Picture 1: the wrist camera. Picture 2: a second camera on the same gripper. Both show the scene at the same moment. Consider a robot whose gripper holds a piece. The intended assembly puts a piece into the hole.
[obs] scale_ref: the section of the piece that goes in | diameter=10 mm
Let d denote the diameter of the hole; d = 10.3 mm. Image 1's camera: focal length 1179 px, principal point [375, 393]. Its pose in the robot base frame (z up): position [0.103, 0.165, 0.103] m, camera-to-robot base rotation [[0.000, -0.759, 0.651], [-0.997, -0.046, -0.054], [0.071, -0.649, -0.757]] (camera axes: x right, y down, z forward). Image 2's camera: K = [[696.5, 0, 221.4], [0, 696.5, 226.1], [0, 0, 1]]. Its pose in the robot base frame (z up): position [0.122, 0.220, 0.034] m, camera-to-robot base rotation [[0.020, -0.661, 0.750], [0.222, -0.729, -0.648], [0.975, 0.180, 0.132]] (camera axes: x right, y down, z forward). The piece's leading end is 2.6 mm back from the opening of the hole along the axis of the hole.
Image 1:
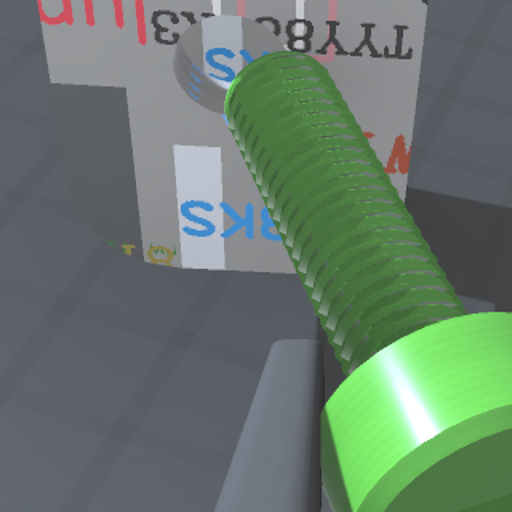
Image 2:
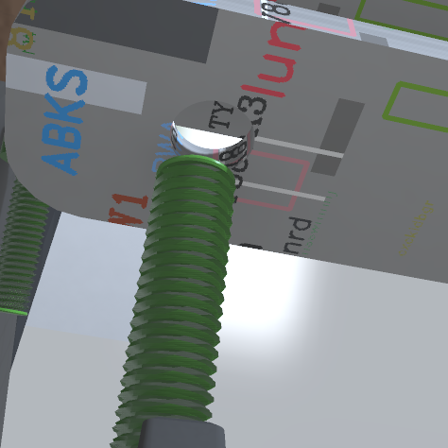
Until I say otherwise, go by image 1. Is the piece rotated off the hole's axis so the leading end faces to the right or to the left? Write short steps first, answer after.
Leading end at [277, 97]
30 mm back along its center line: [402, 337]
If it were straight, that would be at [254, 350]
The difference has a component of 146.9 px to the right
At about 13.96 px/mm, that's 146.9 / 13.96 = 10.5 mm
Its rear end leans asin(10.5 / 30) = 20° that way, so its leading end points to the left
Answer: Left
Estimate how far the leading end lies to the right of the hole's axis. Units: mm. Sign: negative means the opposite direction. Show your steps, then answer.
Leading end at [277, 97], hole at [231, 67]
Gap along the axis ≈ 2.6 mm
Pushed straight in, it lands at [278, 79]
Its miss has a component of 48.1 px to the right
Scale that way ≈ 11.44 px/mm
Offset = 48.1 / 11.44 = 4.2 mm
Answer: 4.2
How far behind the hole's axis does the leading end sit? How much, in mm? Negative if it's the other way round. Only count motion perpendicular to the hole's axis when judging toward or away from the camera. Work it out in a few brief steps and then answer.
Image 1: leading end at [277, 97], hole at [231, 67]
Image 2: leading end at [196, 175], hole at [212, 137]
Let g be the gap along the axis, d the offset away from image 1's camera, and s the offset to the right in image 1
s ≈ 4.2 mm
In image 1 it looks 1.8 mm out along the axis: 0.57 g + 0.82 d - 0.03 s = 1.8
In image 2 it looks 4.7 mm out along the axis: 0.56 g - 0.22 d + 0.8 s = 4.7
Solving: g = 2.6 mm, d = 0.5 mm
Answer: 0.5
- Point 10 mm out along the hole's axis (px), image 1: [222, 137]
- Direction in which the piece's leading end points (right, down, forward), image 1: [-0.35, -0.73, 0.59]
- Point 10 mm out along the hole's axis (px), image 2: [209, 189]
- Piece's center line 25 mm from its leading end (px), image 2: [168, 377]
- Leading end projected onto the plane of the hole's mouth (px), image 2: [197, 163]
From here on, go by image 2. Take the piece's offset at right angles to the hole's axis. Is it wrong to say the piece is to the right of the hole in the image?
Yes
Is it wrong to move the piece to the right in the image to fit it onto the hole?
No
